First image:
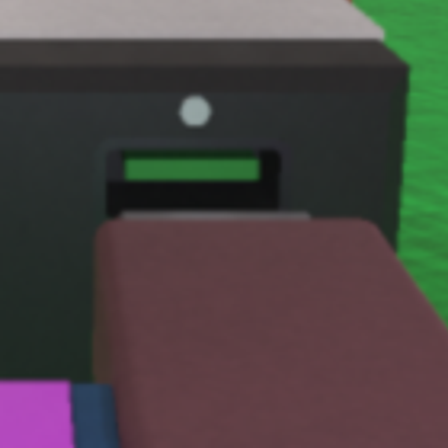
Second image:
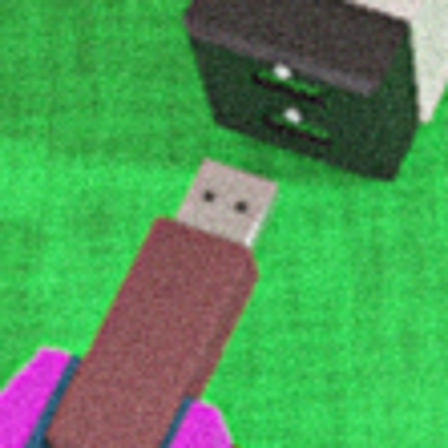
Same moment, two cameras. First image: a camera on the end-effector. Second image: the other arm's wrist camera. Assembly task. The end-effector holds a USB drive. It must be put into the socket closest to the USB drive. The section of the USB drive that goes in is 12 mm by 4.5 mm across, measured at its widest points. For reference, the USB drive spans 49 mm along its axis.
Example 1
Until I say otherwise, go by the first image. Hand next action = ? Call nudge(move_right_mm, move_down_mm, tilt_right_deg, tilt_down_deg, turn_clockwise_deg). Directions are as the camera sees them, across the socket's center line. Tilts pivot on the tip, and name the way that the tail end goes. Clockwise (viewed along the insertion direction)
nudge(0.1, 0.0, 0, 0, 0)

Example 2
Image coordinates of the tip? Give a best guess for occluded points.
(213, 245)

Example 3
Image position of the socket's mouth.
(192, 184)

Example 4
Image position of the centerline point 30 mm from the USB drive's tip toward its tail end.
(274, 415)

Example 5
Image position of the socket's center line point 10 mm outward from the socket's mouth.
(205, 219)

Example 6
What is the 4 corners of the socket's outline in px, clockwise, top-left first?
(105, 149), (281, 149), (278, 219), (104, 219)

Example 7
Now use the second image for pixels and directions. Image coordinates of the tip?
(243, 177)

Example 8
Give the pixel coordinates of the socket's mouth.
(287, 89)

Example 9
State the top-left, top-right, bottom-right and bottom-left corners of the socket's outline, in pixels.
(248, 67), (323, 93), (327, 110), (252, 85)

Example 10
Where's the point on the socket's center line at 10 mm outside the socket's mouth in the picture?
(261, 142)

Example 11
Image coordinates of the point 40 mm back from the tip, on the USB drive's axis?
(128, 407)

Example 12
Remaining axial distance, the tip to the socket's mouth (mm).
16.5 mm

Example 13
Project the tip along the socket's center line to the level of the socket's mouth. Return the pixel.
(287, 88)

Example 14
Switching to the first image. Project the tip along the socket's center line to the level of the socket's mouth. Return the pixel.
(191, 184)
